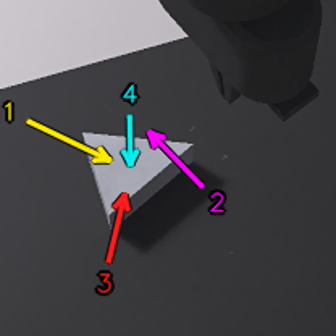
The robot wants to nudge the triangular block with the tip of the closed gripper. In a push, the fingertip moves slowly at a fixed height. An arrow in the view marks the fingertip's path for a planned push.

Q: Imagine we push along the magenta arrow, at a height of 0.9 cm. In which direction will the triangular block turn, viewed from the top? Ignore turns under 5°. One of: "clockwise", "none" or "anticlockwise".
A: anticlockwise
